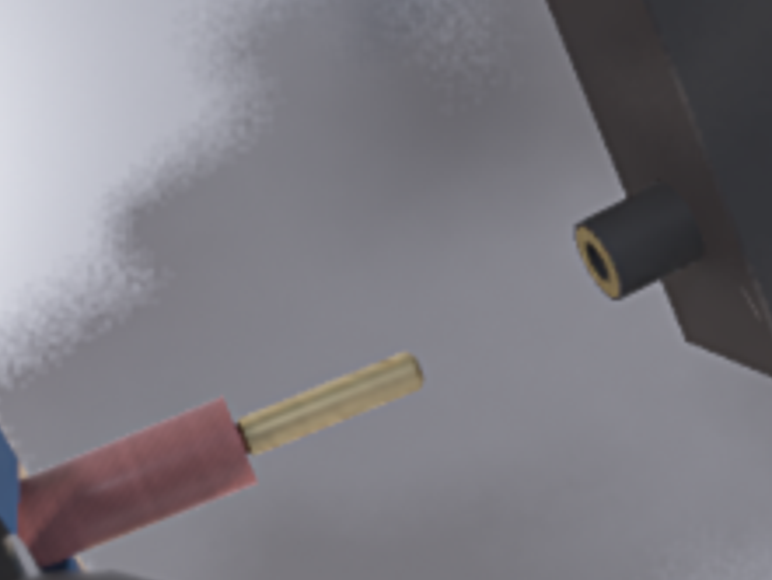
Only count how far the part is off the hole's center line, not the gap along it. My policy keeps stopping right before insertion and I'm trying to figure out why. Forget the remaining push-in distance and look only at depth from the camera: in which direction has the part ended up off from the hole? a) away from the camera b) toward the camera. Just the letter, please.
a
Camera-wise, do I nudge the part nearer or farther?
nearer
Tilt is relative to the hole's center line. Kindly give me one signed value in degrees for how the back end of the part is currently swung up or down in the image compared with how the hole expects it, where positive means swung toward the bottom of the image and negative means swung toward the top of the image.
-5°
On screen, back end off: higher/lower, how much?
Higher, 5°
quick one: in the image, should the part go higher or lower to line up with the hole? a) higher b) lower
a
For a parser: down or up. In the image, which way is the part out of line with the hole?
down
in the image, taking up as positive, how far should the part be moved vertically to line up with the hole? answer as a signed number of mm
+1 mm
